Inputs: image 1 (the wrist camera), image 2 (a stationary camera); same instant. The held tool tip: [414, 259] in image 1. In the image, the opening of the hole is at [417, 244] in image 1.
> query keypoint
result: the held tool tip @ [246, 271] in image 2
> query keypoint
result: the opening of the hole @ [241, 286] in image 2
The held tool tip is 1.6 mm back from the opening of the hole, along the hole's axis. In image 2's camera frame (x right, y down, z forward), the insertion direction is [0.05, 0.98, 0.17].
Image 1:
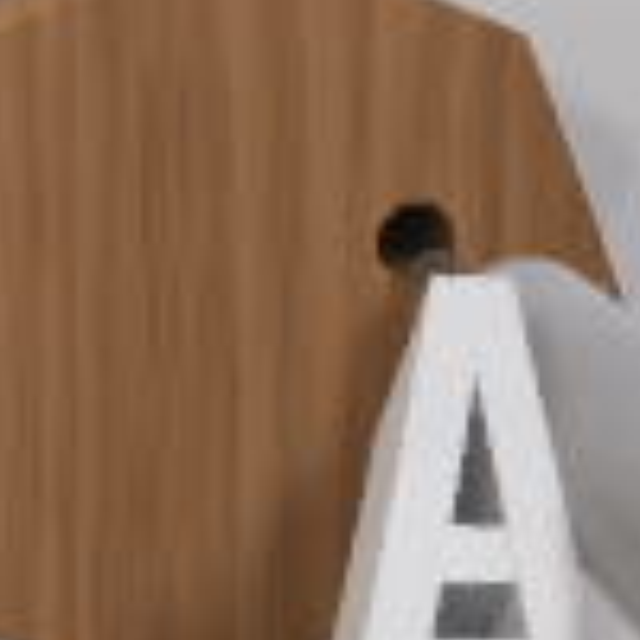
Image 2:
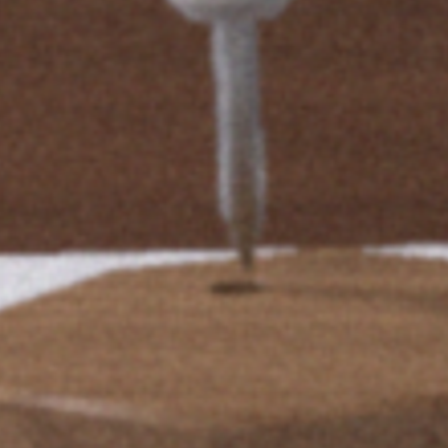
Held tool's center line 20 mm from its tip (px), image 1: [489, 325]
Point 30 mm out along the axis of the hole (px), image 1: [536, 346]
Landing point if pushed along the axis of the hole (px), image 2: [247, 287]
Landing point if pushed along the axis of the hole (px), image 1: [409, 254]
